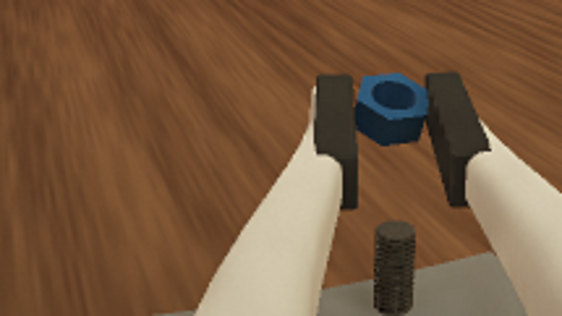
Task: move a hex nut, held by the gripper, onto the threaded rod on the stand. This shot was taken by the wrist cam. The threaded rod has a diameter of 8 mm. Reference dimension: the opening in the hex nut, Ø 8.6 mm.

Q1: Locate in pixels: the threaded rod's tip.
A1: (395, 229)
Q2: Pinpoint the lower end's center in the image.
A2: (387, 123)
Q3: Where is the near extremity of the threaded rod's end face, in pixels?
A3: (395, 238)
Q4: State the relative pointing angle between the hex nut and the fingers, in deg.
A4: 72
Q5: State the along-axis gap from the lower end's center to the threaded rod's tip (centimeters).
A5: 2.2
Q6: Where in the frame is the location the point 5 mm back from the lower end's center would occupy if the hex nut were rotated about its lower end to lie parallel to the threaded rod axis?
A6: (387, 98)
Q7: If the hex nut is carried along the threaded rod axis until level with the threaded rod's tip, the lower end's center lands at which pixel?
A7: (385, 225)
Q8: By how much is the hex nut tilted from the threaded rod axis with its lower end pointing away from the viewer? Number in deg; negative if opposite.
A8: 18
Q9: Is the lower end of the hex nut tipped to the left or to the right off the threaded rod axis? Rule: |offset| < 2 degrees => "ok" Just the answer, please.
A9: Left
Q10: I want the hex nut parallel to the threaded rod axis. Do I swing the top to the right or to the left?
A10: Left
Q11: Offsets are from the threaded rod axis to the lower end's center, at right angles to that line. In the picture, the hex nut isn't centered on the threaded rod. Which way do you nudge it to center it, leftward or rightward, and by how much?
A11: Rightward, 2 mm
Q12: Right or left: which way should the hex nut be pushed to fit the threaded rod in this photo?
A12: It should be pushed to the right.
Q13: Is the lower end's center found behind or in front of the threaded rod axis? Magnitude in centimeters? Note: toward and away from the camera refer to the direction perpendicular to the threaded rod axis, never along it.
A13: 0.1 cm behind
